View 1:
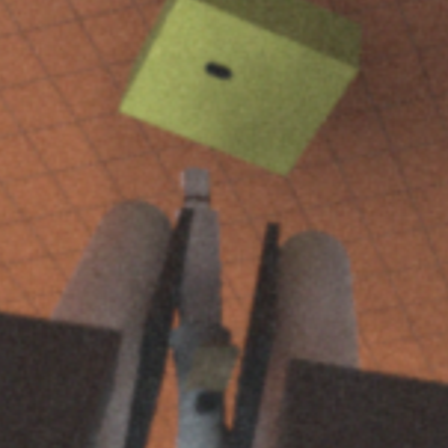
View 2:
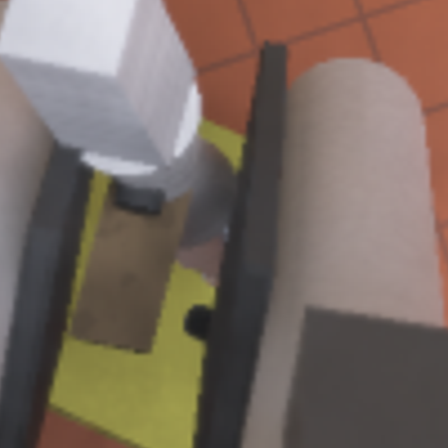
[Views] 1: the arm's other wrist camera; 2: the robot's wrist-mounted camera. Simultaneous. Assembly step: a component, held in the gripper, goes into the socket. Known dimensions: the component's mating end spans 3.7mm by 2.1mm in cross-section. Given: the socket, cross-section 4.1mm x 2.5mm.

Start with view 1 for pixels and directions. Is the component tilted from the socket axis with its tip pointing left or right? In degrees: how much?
Left, 10°
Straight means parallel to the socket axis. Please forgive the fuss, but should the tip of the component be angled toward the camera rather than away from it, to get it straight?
No
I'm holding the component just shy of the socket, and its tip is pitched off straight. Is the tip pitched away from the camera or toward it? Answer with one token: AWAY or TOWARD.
TOWARD
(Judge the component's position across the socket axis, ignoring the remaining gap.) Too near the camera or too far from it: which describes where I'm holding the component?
Too far from it.
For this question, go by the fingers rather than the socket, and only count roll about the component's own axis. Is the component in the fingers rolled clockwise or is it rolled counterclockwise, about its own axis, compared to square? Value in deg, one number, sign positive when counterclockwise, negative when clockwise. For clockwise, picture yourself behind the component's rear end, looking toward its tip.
-4
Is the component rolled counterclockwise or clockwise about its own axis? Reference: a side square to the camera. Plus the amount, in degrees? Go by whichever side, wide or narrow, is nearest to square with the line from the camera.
Unclear from this view: somewhere between 34° clockwise and 4° counterclockwise. A closer look or another angle would help.
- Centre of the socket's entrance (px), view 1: (218, 71)
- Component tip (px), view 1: (196, 172)
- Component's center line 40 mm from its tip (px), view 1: (202, 422)
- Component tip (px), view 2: (227, 275)
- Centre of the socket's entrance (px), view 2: (209, 326)
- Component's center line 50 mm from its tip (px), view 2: (125, 102)
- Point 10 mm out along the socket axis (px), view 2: (214, 314)
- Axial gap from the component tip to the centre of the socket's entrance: 20.3 mm
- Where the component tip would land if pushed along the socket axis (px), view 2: (215, 303)
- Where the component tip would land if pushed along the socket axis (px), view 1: (215, 80)
